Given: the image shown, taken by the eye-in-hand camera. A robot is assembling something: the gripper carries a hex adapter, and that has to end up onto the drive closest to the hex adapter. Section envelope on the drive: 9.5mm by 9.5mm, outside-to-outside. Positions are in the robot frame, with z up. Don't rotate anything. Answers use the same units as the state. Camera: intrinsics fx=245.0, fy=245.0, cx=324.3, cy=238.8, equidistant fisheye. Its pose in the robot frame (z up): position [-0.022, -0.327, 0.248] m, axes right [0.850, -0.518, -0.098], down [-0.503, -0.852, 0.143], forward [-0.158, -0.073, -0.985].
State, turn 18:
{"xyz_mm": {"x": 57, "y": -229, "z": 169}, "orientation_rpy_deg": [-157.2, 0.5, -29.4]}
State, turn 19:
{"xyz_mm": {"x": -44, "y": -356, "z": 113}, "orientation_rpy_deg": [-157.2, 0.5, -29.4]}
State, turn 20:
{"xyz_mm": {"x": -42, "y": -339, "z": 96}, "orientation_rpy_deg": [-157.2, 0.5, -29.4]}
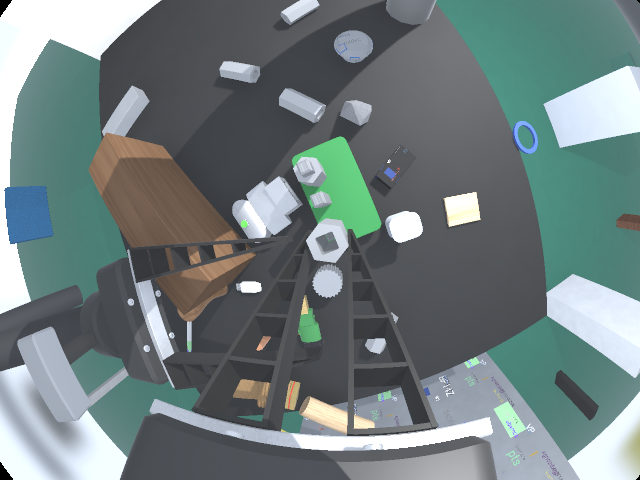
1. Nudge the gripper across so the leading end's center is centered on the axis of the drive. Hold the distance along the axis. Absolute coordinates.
{"x": -42, "y": -339, "z": 96}
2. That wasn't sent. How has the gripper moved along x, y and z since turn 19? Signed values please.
{"x": 2, "y": 17, "z": -17}
